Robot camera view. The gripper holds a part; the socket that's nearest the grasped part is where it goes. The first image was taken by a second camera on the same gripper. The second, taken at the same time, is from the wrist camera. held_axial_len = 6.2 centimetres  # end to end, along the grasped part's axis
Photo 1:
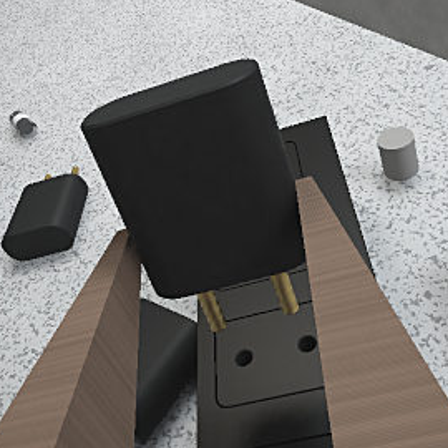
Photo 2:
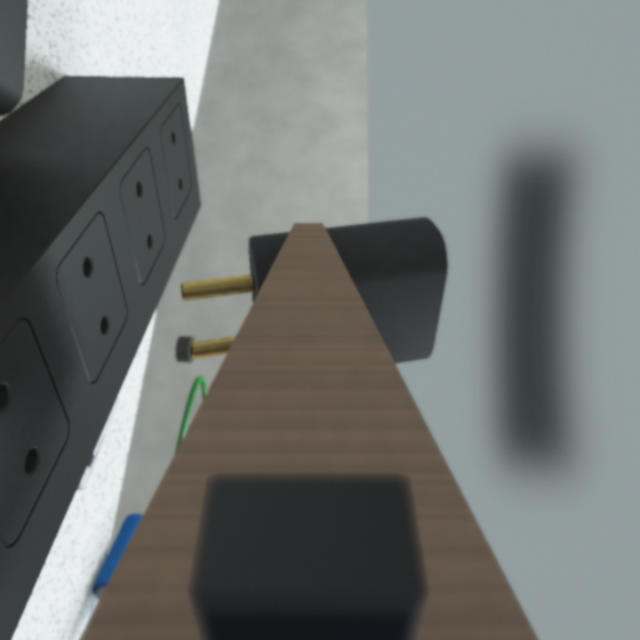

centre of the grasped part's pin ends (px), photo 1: (254, 319)
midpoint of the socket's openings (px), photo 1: (274, 350)
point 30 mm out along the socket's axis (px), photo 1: (242, 285)
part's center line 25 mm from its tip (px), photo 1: (223, 236)
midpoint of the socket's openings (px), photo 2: (97, 297)
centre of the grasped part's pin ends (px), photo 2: (186, 322)
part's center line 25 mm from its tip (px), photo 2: (287, 309)
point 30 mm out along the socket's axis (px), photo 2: (212, 301)
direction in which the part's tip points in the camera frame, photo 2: [-0.98, 0.12, -0.17]
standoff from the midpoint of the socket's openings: 24.9 mm
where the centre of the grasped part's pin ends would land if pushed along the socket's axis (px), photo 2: (87, 319)
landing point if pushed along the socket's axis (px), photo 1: (281, 372)

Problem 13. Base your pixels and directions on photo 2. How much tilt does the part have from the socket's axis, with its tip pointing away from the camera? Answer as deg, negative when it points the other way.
-12

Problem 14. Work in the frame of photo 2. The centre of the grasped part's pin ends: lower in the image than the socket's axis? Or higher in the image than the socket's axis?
lower

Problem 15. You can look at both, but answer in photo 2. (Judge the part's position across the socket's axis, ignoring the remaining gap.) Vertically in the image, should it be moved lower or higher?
Higher

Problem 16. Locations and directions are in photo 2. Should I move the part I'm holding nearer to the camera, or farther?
I should move it farther.

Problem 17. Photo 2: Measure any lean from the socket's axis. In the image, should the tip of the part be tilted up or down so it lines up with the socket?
up

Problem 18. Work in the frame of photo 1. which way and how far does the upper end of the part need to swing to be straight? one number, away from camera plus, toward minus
-14°

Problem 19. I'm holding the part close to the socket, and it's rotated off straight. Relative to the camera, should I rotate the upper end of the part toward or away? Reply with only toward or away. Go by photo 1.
toward
